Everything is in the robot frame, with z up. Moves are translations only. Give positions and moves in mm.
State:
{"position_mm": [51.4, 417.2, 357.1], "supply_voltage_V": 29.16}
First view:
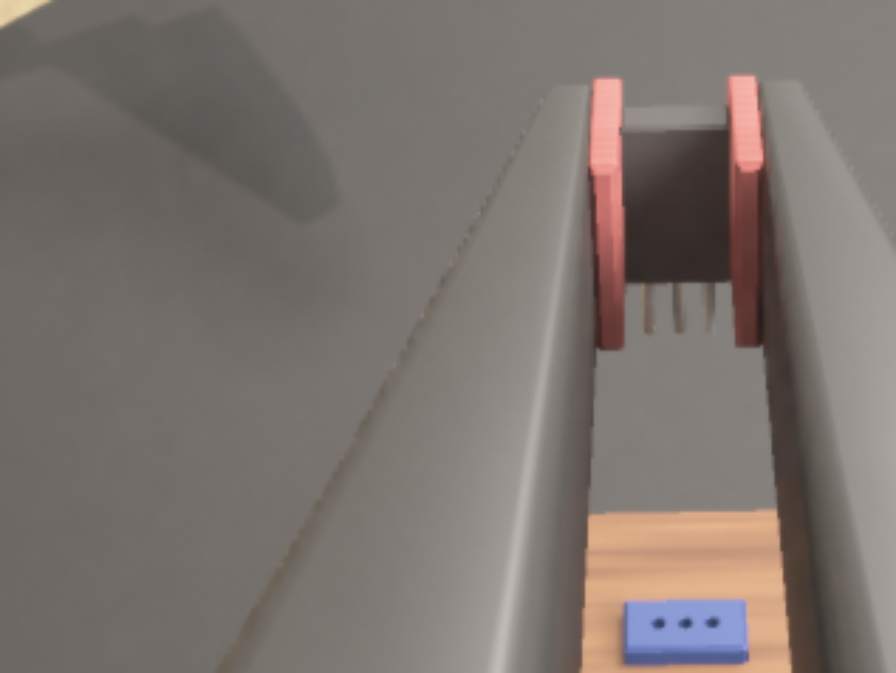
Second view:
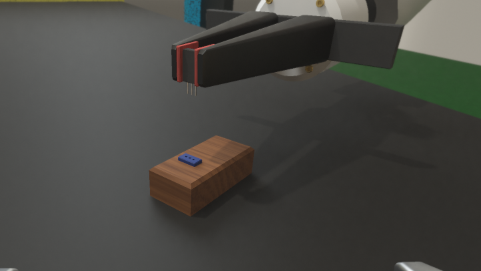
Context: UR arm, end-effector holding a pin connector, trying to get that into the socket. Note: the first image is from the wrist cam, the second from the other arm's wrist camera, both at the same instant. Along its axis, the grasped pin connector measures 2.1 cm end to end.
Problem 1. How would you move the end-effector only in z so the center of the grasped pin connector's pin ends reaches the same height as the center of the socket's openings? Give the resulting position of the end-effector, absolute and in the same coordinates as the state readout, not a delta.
[51.4, 417.2, 322.6]
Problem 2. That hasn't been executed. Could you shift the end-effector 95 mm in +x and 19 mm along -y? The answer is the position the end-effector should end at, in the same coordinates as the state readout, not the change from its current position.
[146.4, 398.2, 357.1]
